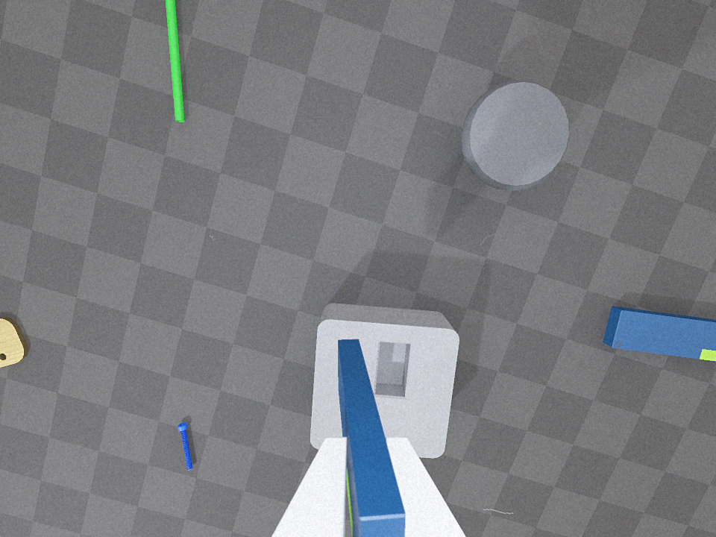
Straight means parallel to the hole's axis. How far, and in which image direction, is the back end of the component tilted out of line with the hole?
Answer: 5° to the right
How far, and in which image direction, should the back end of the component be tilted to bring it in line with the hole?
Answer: 5° to the left
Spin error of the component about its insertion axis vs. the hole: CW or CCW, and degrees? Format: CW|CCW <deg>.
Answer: CCW 5
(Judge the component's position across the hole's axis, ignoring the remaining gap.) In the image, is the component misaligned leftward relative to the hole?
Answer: Yes
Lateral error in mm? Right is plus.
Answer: -18.6 mm
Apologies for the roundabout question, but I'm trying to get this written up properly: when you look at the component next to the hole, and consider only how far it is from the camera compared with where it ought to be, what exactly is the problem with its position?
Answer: It's too close to the camera
